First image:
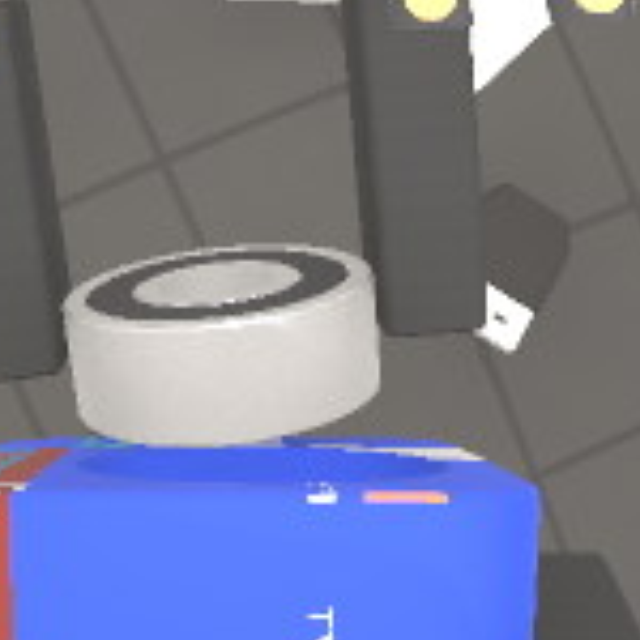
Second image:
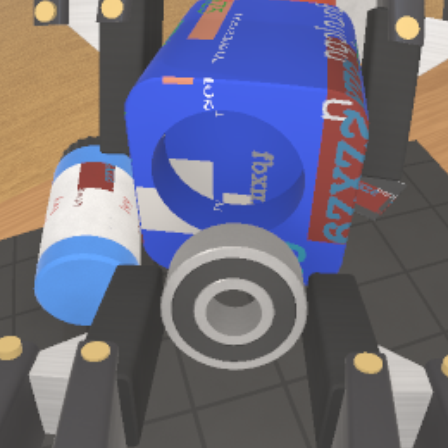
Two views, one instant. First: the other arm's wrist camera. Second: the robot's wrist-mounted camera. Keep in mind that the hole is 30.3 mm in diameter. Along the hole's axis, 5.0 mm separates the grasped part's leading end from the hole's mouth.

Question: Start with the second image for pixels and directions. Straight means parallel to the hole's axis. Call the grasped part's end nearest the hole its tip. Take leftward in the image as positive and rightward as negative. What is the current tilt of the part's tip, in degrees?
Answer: 4°

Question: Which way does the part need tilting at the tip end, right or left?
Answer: Right

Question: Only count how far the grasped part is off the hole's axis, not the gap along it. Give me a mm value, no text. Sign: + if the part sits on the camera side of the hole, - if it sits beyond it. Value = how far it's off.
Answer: -24.3

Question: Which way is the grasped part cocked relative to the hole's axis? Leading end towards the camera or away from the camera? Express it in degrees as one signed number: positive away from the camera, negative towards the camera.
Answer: 18

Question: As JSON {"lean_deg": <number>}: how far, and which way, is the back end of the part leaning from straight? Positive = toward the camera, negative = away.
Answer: {"lean_deg": 18}
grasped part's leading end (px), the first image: [229, 388]
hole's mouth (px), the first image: [262, 462]
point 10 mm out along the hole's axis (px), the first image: [262, 338]
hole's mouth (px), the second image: [226, 178]
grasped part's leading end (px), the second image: [235, 285]
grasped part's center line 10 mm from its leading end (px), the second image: [233, 310]
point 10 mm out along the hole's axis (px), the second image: [218, 210]
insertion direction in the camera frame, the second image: [0.14, -0.75, 0.65]
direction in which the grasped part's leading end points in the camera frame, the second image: [0.02, -0.54, 0.84]
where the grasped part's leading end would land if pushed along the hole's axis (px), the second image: [238, 269]
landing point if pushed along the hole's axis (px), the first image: [229, 438]
